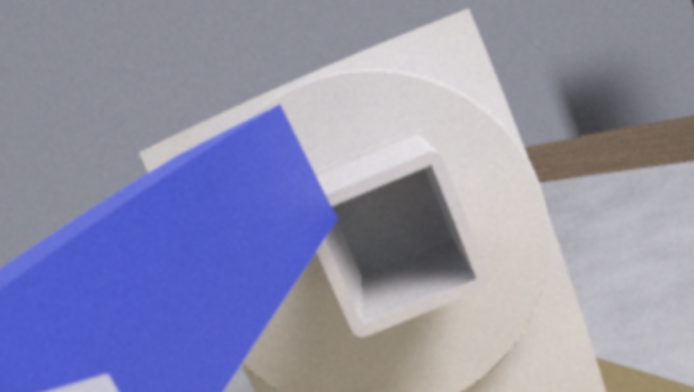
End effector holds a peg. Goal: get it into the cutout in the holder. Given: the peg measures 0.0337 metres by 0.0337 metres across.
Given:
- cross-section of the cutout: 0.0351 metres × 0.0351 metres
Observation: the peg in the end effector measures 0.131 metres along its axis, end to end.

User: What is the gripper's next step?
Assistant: Swing the peg's back end 11.4 degrees right and 8.2 degrees up in the image, pivoting on its leading end. Twist it 2.1 degrees clockwise, as seen from its back end. Shift the peg 3.80 cm right and 1.79 cm down in the image. Then guide it straight in.
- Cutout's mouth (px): (396,246)
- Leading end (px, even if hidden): (256,185)
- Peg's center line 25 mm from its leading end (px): (223,215)
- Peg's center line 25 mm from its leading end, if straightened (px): (242,200)
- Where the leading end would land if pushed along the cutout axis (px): (258,182)
